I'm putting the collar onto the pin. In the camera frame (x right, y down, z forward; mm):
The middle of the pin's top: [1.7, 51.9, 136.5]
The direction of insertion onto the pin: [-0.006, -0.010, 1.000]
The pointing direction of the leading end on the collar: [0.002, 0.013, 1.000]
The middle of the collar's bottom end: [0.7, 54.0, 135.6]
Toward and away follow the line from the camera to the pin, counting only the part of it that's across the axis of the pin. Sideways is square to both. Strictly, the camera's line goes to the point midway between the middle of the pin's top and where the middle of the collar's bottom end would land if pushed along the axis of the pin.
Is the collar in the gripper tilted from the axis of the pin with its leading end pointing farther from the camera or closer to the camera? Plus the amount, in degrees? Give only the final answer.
1.3° farther

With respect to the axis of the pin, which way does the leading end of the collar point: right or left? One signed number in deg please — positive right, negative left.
+0.4

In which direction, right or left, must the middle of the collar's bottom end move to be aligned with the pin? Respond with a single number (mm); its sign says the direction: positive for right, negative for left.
+1.1
